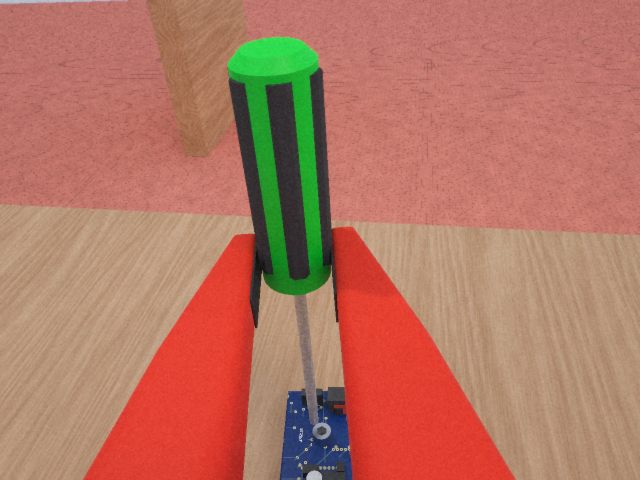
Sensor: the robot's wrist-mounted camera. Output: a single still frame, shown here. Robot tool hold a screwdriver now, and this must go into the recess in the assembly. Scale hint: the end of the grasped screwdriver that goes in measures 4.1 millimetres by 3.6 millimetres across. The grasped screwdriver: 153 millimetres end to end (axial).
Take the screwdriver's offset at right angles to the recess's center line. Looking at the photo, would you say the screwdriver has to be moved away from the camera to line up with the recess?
No

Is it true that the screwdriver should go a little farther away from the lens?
No

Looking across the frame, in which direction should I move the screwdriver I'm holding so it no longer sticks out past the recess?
To the right.

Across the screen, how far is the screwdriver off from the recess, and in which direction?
2.7 mm to the left
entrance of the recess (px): (321, 430)
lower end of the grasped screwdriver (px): (314, 421)
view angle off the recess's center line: 32°
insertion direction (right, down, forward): [0.06, 0.79, 0.61]
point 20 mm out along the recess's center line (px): (318, 402)
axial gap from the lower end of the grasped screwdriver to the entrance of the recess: 4.7 mm
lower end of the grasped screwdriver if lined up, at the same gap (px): (321, 424)
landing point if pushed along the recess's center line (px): (315, 427)
